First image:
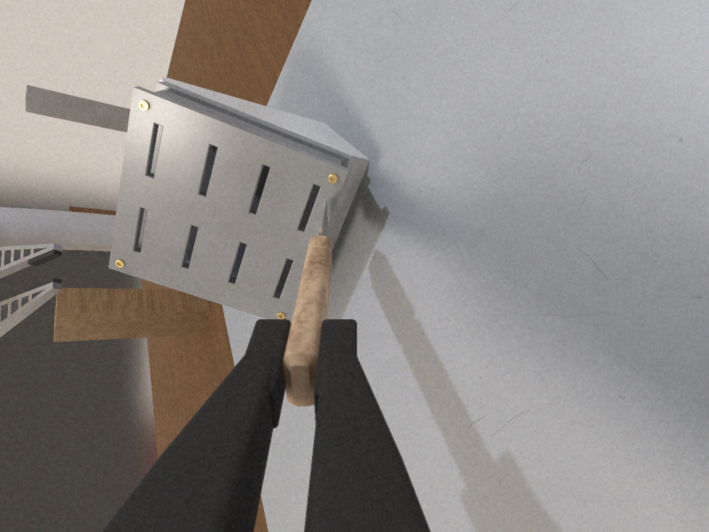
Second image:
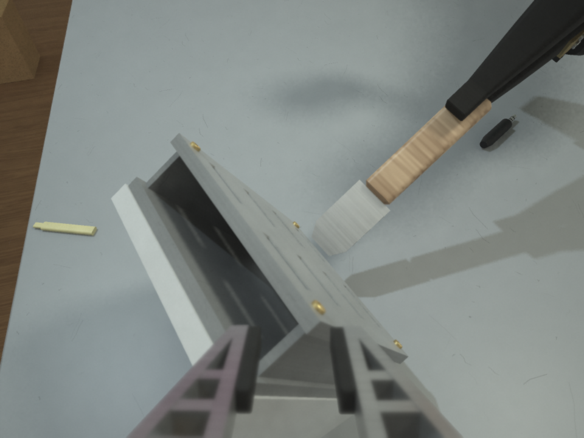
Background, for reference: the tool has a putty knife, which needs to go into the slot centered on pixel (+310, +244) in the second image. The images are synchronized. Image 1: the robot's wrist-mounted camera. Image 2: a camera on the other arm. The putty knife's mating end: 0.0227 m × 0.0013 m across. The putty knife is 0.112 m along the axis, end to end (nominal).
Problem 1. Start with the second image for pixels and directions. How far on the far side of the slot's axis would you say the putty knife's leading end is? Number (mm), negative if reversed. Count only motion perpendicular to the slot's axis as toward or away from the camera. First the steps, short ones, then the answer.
The second image: tip at (320, 246), slot at (310, 244)
The first image: tip at (326, 216), slot at (308, 209)
Let g be the gap along the axis, d the offset away from the second image's camera, and s the offset downward in the second image
s ≈ 4.2 mm
In the second image it looks 3.2 mm out along the axis: 0.99 g + 0.1 d = 3.2
In the first image it looks 9.2 mm across the axis (right is positive): 0.89 d + 0.46 s = 9.2
Solving: g = 2.4 mm, d = 8.2 mm
Final answer: 8.2
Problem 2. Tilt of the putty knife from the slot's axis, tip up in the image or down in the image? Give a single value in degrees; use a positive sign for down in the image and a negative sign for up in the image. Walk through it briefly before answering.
Tip at (320, 246)
50 mm back along its center line: (390, 180)
If it were straight, that would be at (389, 179)
The difference has a component of 0.8 px down in the image
At about 1.95 px/mm, that's 0.8 / 1.95 = 0.4 mm
Its rear end leans asin(0.4 / 50) = 0° that way
Final answer: 0
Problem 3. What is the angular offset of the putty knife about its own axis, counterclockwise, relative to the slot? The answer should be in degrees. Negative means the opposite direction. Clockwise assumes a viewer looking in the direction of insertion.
22
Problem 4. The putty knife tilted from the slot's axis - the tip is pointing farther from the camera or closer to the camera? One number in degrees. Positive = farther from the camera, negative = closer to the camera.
-1
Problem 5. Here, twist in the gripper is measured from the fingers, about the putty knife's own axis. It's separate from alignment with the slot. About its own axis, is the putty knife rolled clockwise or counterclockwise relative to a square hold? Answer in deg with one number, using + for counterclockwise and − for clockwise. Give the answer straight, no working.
0
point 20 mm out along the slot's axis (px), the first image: (303, 225)
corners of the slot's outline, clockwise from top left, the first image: (313, 184), (320, 187), (303, 232), (297, 230)
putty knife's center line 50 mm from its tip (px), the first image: (319, 266)
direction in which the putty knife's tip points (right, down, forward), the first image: [0.00, -0.47, 0.88]
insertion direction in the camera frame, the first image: [0.01, -0.47, 0.88]
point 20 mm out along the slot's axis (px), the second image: (338, 217)
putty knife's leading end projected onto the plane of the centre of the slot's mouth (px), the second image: (316, 249)
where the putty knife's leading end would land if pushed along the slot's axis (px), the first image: (327, 214)
